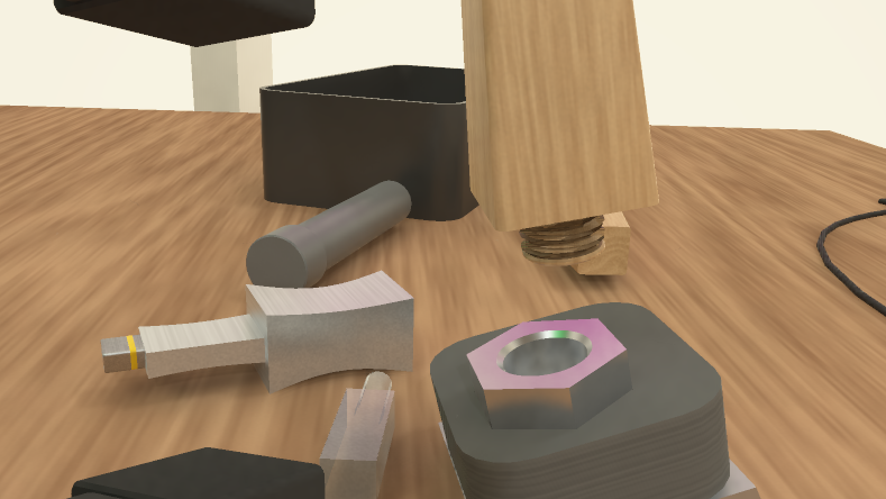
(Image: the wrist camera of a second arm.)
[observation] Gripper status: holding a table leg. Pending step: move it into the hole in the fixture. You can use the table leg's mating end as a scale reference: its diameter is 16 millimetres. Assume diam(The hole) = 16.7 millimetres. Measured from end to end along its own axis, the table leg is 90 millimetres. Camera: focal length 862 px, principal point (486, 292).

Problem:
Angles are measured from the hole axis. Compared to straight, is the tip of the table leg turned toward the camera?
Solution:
No
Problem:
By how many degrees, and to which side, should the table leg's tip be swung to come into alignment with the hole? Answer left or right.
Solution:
4 degrees, right
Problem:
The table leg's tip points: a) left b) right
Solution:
a
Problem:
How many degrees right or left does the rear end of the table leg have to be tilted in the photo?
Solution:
4° left.
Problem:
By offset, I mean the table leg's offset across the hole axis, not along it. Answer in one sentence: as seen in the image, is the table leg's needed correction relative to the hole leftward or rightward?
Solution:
Its needed correction is leftward.
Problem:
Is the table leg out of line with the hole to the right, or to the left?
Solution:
right
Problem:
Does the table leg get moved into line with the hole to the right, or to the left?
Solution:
left
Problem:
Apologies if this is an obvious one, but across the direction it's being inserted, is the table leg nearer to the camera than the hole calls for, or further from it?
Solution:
further
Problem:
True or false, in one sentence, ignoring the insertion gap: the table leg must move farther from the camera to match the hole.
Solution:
False, it must not move farther from the camera.
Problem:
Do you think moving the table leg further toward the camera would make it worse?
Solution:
No
